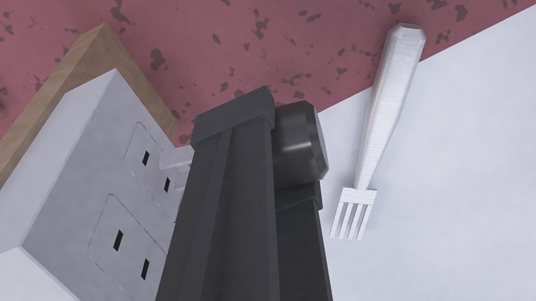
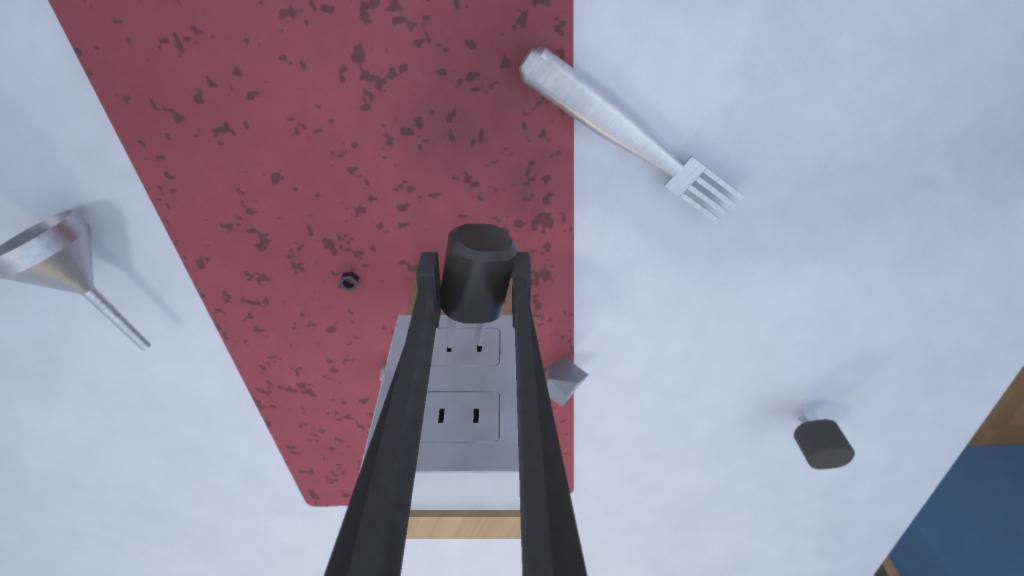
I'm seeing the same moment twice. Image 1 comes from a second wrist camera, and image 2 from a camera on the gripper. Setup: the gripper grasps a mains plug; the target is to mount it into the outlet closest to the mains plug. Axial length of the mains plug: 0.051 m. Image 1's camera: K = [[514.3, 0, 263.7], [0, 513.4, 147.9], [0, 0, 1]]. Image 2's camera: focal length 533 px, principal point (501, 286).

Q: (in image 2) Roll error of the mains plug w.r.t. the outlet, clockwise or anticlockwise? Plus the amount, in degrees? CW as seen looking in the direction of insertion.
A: 16 degrees anticlockwise
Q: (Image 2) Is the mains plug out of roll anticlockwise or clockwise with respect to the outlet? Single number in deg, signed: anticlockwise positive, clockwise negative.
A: 16
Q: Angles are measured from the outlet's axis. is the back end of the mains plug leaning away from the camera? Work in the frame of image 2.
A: no
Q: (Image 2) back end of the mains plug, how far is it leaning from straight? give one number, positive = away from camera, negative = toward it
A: -2°
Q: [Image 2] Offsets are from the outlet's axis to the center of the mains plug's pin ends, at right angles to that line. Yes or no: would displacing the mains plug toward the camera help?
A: No
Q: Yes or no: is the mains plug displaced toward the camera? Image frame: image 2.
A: Yes
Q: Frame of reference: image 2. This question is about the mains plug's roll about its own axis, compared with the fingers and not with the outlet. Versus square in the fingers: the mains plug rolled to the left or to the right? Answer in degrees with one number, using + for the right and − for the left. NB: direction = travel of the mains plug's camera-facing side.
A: 16
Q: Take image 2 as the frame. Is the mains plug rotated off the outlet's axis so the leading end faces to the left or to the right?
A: left
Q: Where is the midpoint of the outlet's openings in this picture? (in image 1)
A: (156, 171)
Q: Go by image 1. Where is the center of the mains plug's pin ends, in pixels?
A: (167, 171)
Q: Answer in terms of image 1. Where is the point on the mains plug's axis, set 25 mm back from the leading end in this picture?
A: (240, 155)
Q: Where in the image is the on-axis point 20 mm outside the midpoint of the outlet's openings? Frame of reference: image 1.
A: (208, 150)
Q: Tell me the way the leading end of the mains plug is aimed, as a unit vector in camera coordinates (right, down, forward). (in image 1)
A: [-0.96, 0.21, 0.18]
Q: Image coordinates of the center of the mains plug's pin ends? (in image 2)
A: (463, 342)
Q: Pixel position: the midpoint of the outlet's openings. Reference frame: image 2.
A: (464, 346)
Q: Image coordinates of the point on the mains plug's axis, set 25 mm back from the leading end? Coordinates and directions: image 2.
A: (472, 295)
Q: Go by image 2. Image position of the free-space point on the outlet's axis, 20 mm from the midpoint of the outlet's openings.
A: (462, 309)
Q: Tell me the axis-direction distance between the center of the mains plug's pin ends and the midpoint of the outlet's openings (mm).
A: 5.2
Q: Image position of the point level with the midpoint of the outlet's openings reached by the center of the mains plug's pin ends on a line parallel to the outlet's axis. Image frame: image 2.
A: (463, 351)
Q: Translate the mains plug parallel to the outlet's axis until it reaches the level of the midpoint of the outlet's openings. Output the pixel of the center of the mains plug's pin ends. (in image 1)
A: (154, 177)
